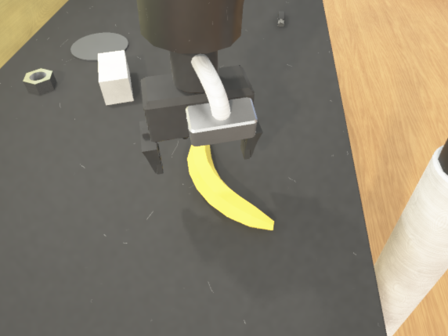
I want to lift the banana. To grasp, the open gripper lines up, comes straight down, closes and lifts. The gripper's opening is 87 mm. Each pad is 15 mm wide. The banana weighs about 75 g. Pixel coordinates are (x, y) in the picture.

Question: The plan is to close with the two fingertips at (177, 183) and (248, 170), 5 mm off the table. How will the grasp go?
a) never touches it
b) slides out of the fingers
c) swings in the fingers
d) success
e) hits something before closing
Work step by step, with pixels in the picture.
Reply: Way in: clear.
The fingers overlap it by 21 mm from their tips.
Width at the pads: 31 mm
Once gripped, the pads press on it head-on.
Weight: about 75 g
Center of mass: (215, 181), 20 mm horizontally from the middle of where it's gripped
The pads can hold that.
Answer: d
